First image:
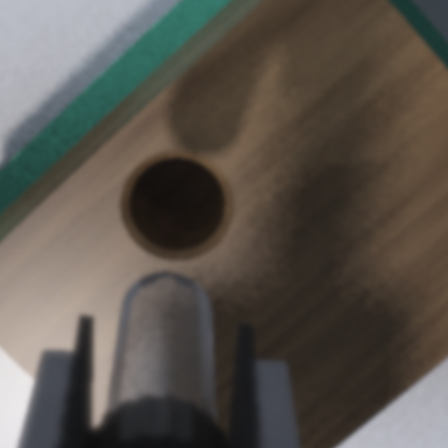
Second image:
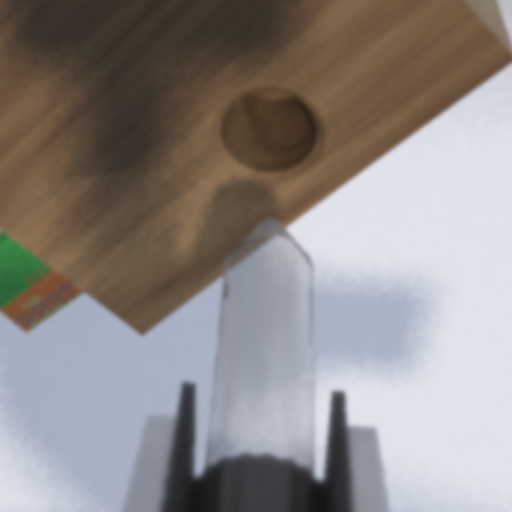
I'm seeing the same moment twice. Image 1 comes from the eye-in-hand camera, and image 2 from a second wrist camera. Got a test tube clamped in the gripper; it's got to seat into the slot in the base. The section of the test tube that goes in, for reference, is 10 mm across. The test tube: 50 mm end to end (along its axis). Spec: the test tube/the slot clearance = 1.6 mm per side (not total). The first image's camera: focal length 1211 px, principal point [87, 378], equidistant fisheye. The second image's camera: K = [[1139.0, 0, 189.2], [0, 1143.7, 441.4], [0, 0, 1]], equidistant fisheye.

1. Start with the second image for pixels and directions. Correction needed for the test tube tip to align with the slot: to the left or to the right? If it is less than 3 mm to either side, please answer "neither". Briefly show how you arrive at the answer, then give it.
Tip at [271, 227], slot at [268, 136]
Gap along the axis ≈ 25.3 mm
Pushed straight in, it lands at [276, 117]
Its miss has a component of 6.4 px to the right
Scale that way ≈ 7.43 px/mm
Offset = 6.4 / 7.43 = 0.9 mm
So: neither
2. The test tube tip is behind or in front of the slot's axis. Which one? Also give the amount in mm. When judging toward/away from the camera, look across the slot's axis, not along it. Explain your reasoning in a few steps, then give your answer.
The second image: tip at [271, 227], slot at [268, 136]
The first image: tip at [167, 286], slot at [177, 206]
Let g be the gap along the axis, d the offset away from the second image's camera, and s the offset to the right in the second image
s ≈ 0.9 mm
In the second image it looks 10.5 mm out along the axis: 0.52 g + 0.85 d = 10.5
In the first image it looks 9.3 mm out along the axis: 0.25 g - 0.97 d - 0.03 s = 9.3
Solving: g = 25.3 mm, d = -3.1 mm
So: In front, 3.1 mm
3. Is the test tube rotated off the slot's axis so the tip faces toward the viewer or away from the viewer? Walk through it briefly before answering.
If it were straight, the test tube would be seen about 36° from end-on
It's seen about 34° from end-on
Its tail end leans 36 - 34 = 2° toward the viewer, so its tip points away from the viewer
So: Away
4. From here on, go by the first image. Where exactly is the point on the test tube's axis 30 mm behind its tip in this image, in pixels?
[161, 396]
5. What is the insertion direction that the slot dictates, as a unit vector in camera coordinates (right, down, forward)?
[0.08, -0.38, 0.92]
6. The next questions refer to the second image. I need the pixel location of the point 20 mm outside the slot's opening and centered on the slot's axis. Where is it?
[264, 221]
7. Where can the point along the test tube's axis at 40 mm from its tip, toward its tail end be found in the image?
[259, 479]
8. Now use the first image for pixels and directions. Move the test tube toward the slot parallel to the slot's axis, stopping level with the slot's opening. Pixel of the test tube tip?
[169, 228]
